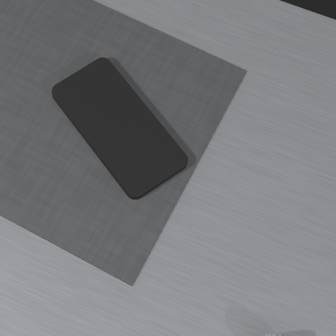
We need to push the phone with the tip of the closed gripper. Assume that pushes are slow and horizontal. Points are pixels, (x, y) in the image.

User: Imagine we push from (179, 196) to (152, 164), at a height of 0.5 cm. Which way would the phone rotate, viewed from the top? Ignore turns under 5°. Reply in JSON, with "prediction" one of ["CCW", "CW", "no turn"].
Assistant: {"prediction": "no turn"}
